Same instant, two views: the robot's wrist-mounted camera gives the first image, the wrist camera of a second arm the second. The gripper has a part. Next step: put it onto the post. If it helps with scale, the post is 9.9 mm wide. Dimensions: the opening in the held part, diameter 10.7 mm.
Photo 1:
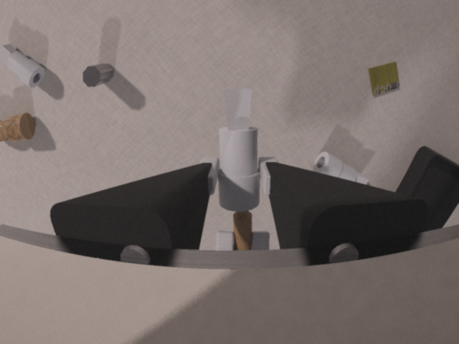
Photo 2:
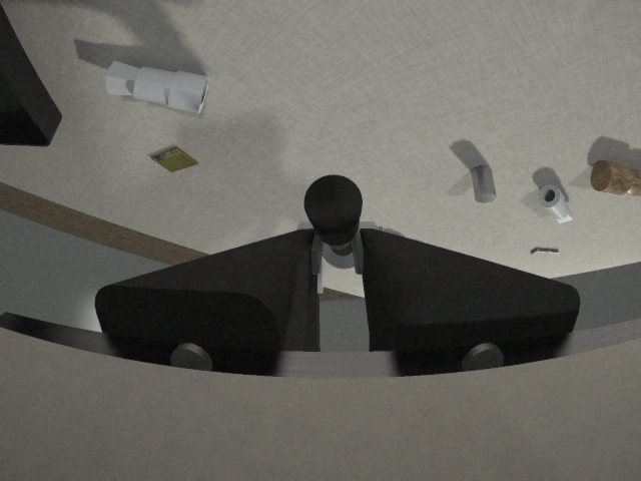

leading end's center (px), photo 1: (239, 202)
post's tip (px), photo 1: (242, 211)
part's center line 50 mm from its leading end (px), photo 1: (237, 99)
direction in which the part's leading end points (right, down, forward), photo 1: [0.02, 0.95, 0.30]
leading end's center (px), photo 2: (342, 243)
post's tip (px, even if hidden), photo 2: (338, 238)
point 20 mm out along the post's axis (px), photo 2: (339, 246)
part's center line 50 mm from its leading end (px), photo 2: (343, 254)
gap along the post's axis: 6 mm
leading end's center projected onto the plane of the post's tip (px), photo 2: (342, 240)
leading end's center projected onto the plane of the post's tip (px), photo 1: (239, 212)
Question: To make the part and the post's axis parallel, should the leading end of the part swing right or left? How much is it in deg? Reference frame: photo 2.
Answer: left, 0.3°
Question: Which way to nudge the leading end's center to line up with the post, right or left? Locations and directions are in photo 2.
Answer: left
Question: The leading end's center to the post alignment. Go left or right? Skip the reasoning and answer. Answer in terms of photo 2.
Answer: left
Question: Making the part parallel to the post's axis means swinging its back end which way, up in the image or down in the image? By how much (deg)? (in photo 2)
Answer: down, 2.7°
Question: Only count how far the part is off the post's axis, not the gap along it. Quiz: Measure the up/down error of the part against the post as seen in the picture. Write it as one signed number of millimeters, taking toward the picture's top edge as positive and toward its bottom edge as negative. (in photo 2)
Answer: -1 mm
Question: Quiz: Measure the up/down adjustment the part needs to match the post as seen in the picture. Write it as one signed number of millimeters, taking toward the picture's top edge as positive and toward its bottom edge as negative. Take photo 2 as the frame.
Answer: +1 mm
